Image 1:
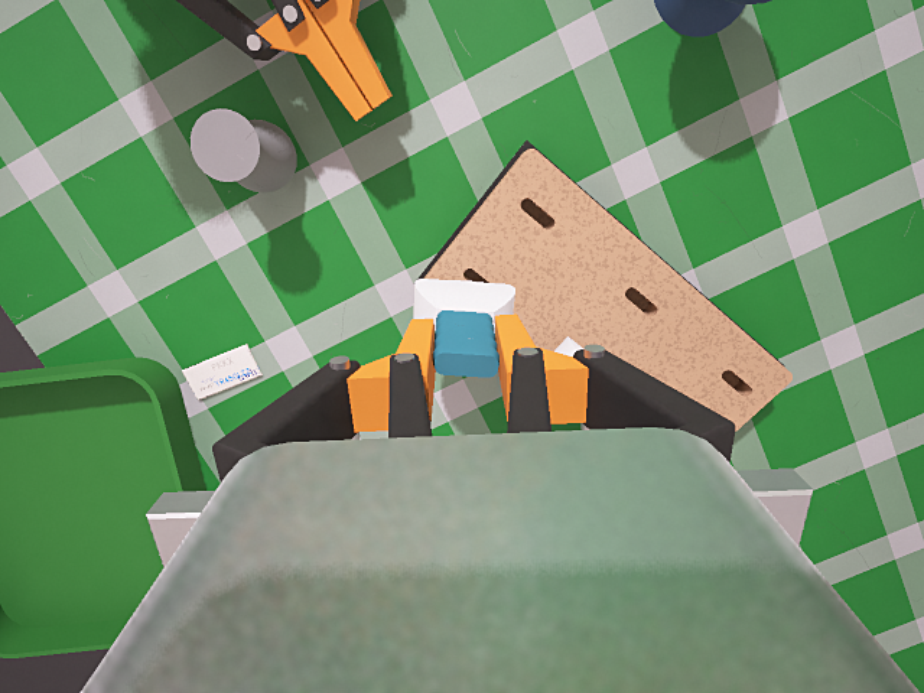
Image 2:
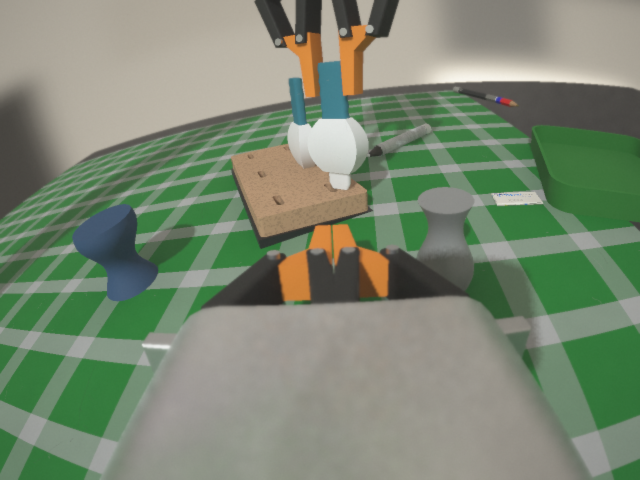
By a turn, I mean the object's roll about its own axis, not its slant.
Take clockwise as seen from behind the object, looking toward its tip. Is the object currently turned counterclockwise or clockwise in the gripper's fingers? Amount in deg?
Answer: Clockwise, 7 degrees

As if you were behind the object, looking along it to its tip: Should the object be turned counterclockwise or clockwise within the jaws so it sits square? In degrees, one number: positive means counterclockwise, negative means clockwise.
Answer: 7
